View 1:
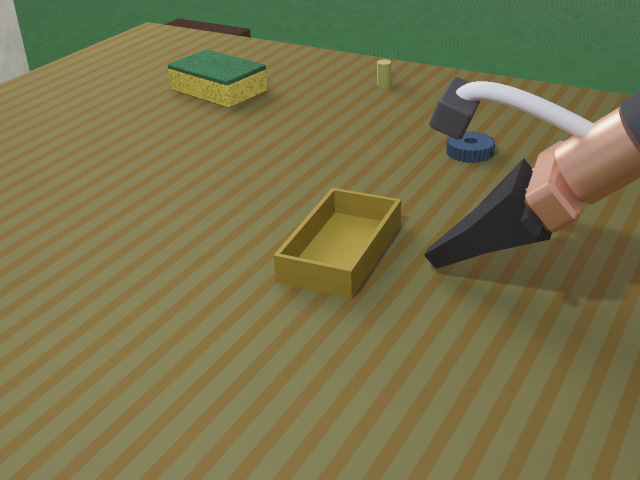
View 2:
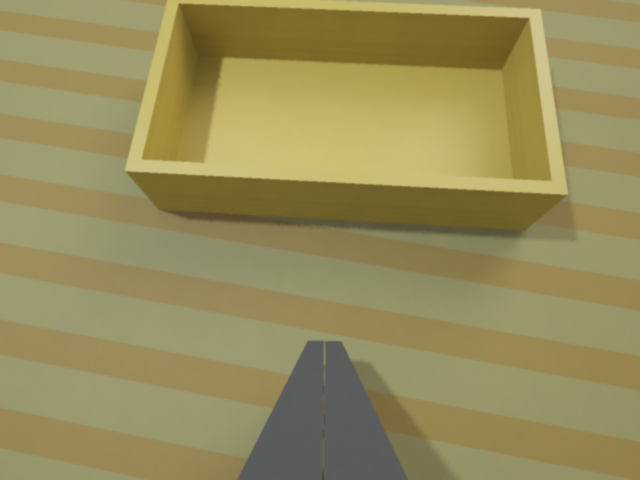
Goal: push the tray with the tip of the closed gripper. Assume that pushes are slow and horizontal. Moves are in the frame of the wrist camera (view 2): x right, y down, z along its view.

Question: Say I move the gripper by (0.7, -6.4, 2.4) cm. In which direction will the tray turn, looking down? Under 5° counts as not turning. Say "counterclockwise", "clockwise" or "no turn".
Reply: no turn

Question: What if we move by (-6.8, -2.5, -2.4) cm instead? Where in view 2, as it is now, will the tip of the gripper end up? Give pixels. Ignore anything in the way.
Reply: (26, 280)
